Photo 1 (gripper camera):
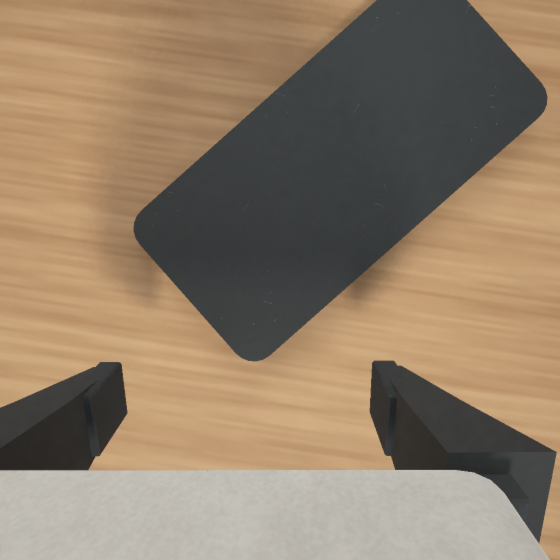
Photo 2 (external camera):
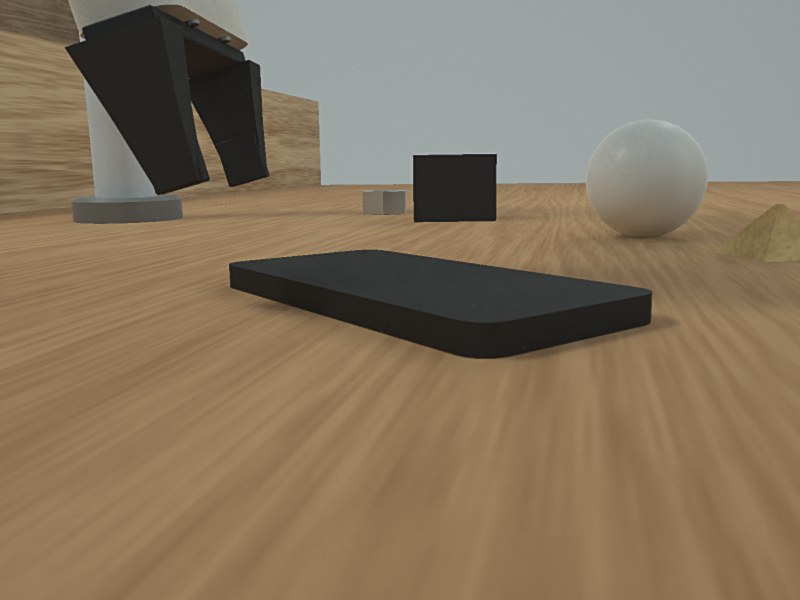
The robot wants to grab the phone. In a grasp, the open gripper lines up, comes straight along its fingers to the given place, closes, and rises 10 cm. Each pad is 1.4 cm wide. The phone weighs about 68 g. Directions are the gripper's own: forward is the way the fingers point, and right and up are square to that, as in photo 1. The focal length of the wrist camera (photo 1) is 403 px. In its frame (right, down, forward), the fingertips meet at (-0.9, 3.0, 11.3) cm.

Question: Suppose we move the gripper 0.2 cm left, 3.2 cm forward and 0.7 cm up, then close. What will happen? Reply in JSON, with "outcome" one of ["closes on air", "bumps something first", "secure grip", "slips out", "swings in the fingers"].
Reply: {"outcome": "slips out"}
